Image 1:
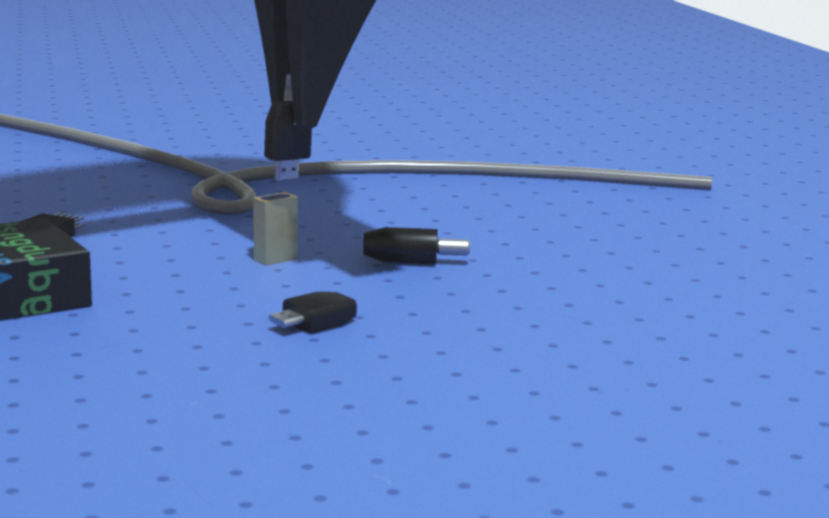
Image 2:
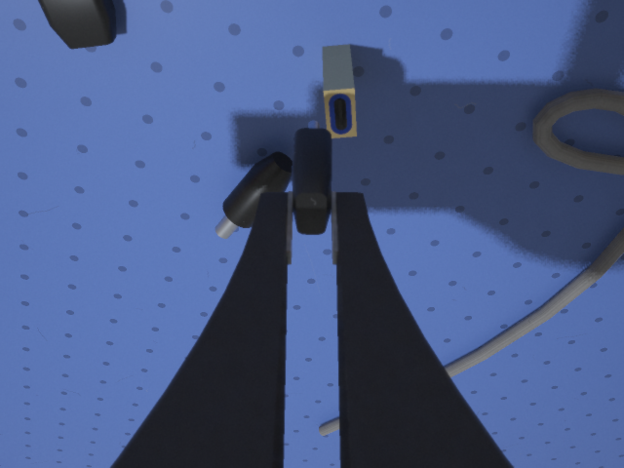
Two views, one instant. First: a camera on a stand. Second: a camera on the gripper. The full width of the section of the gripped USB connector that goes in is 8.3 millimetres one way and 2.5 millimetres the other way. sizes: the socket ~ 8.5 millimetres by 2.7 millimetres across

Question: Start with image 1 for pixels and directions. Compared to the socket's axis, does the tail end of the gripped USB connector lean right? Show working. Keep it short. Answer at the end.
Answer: Tip at (286, 178)
20 mm back along its center line: (289, 117)
If it were straight, that would be at (286, 117)
The difference has a component of 2.6 px right
At about 3.14 px/mm, that's 2.6 / 3.14 = 0.8 mm
Its tail end leans asin(0.8 / 20) = 2° that way, so its tip points left
So: yes

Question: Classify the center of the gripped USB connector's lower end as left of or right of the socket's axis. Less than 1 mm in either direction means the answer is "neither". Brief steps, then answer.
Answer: Tip at (286, 178), socket at (275, 197)
Gap along the axis ≈ 7.6 mm
Pushed straight in, it lands at (286, 201)
Its miss has a component of 10.9 px right
Scale that way ≈ 3.07 px/mm
Offset = 10.9 / 3.07 = 3.6 mm
So: right

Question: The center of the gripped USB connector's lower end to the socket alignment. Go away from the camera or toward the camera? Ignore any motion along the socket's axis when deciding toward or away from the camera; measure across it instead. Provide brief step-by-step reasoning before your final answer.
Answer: Image 1: tip at (286, 178), socket at (275, 197)
Image 2: tip at (313, 135), socket at (340, 114)
Let g be the gap along the axis, d the offset away from image 1's camera, and s the offset to the right in image 1
s ≈ 3.6 mm
In image 1 it looks 6.0 mm out along the axis: 0.97 g + 0.26 d = 6.0
In image 2 it looks -6.3 mm across the axis (right is positive): 0.83 d - 0.56 s = -6.3
Solving: g = 7.6 mm, d = -5.2 mm
So: away

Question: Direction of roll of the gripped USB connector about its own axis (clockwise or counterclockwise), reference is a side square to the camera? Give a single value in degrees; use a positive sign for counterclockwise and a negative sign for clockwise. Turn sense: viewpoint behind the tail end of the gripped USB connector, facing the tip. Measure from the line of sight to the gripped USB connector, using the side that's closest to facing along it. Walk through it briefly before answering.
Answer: Across its tip, its midline runs from (275, 179) to (297, 177)
Square to the camera, that would run from (273, 177) to (299, 179)
So it's rolled about 30° counterclockwise
So: 30

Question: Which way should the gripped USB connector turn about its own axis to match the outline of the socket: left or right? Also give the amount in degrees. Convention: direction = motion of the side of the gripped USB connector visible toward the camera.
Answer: 6° right

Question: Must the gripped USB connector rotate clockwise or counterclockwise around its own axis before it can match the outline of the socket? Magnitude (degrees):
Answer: 6° counterclockwise
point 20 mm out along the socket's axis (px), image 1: (275, 137)
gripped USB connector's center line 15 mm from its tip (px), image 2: (312, 180)
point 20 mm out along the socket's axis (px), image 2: (344, 167)
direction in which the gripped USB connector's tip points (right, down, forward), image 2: [0.02, -0.73, 0.68]
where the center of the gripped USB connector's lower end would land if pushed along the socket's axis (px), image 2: (313, 116)

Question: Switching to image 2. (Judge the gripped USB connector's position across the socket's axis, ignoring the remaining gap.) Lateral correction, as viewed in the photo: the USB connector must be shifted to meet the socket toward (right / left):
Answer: Right

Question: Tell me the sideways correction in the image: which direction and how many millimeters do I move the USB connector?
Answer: Right, 6.3 mm
